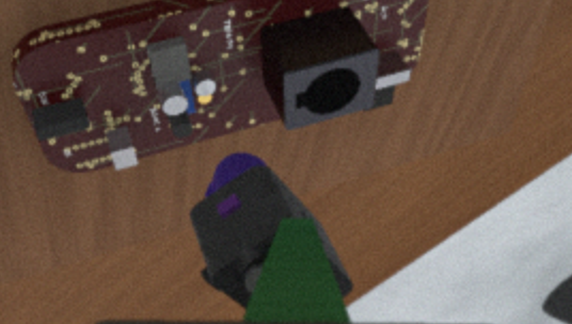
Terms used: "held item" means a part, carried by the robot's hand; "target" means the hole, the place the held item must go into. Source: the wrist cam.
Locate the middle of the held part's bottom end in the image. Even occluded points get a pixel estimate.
(236, 169)
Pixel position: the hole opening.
(332, 91)
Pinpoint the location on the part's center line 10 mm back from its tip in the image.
(252, 205)
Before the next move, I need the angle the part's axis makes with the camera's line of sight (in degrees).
46°
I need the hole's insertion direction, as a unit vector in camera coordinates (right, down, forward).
[-0.33, -0.71, 0.62]
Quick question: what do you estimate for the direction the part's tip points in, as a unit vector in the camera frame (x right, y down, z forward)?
[-0.33, -0.64, 0.69]
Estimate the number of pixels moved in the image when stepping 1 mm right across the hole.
4.7
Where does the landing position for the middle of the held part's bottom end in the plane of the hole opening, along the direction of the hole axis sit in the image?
(219, 127)
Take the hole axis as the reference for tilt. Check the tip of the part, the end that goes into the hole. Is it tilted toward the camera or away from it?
Away from it
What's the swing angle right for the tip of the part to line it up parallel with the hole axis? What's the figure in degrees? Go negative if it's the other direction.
2
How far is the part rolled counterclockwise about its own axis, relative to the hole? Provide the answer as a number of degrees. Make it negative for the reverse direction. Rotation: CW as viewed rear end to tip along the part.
26
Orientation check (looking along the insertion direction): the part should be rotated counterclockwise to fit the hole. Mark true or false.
False
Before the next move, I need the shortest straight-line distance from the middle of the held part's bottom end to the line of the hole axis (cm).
2.50 cm
